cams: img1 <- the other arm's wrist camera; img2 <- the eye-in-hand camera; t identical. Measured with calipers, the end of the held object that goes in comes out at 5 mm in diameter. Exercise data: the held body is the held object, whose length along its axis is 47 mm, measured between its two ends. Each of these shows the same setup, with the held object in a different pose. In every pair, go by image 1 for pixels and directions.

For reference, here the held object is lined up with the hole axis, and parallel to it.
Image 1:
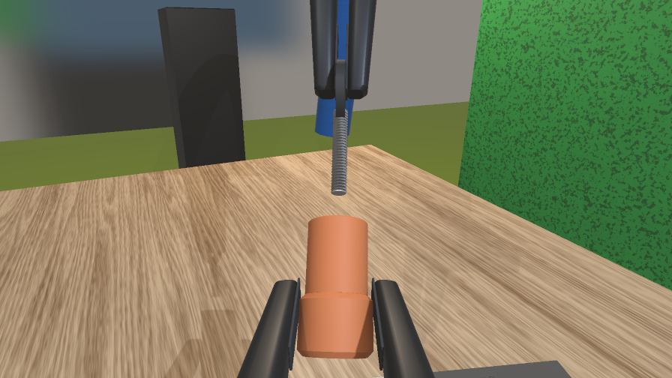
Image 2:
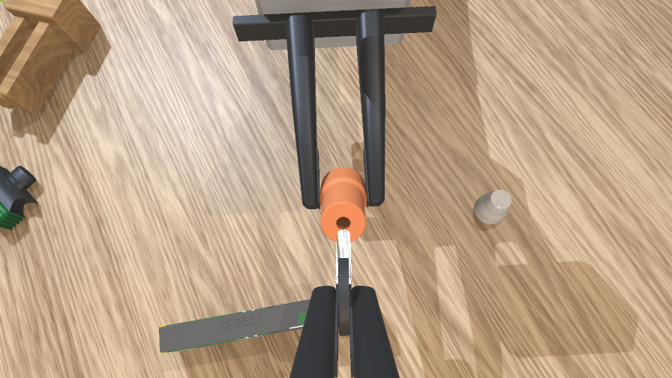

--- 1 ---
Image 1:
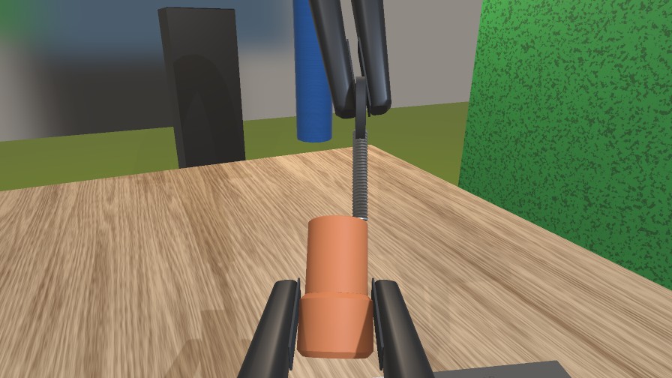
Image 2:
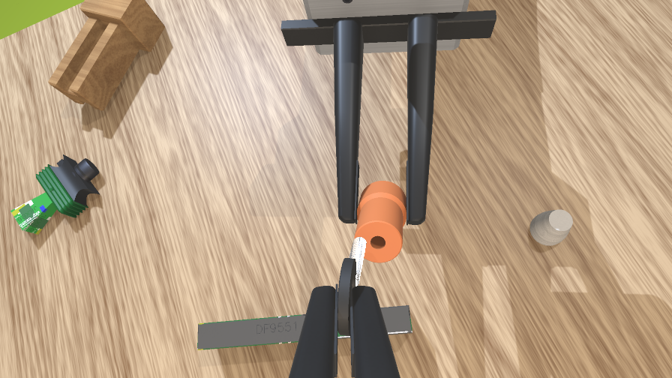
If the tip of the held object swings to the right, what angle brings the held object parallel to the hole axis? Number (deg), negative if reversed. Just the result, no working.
-0.3
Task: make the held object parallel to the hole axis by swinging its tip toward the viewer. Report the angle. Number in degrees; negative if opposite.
5.1
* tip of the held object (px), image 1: (360, 220)
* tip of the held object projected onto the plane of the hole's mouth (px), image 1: (360, 223)
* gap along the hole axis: 1 mm

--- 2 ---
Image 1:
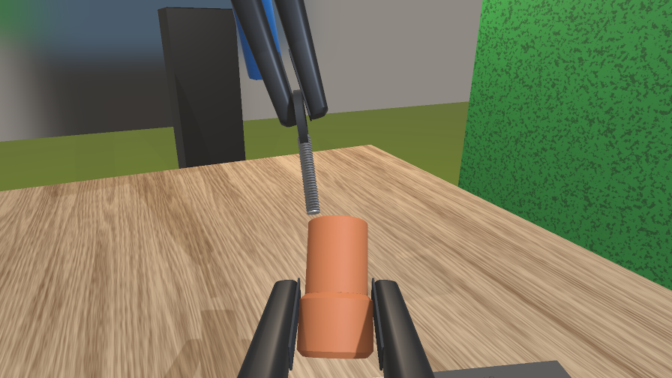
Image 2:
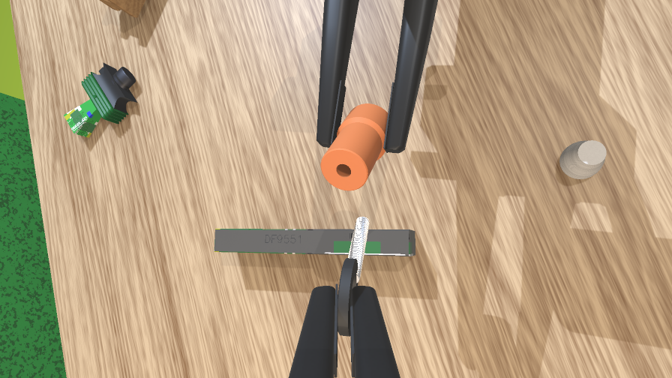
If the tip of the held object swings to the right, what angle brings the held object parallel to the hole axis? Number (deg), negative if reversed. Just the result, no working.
-9.5
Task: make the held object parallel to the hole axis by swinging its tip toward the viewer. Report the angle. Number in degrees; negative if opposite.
2.4
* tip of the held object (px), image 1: (313, 213)
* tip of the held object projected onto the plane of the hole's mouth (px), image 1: (312, 234)
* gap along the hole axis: 8 mm

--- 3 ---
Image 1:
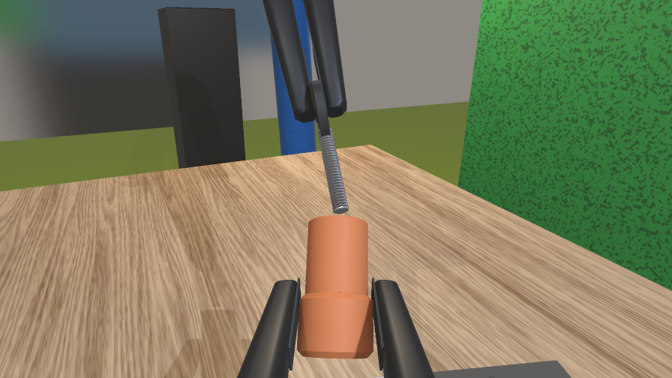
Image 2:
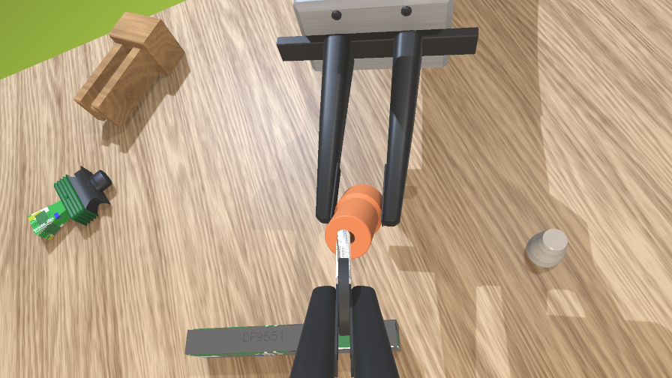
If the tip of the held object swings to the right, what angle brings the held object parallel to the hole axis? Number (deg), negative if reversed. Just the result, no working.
-11.9
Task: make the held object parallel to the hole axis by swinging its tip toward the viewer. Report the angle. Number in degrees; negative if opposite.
-5.5
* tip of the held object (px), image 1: (341, 211)
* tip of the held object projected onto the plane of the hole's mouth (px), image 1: (340, 221)
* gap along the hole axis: 3 mm
